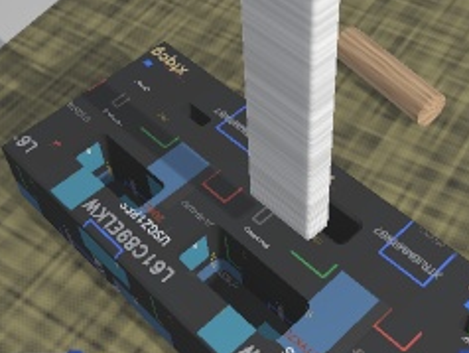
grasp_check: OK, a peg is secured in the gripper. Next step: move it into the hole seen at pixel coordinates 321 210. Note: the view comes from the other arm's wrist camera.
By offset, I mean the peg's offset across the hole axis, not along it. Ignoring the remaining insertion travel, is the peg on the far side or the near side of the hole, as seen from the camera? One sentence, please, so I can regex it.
It is on the near side.
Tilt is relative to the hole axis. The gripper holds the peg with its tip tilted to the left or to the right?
The tip is tilted to the left.
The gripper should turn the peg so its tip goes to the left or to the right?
So the tip goes to the right.
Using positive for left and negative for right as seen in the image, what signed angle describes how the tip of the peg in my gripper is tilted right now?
2°
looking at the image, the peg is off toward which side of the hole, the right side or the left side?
the left side
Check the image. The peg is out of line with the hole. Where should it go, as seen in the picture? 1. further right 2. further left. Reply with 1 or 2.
1
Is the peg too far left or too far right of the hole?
left
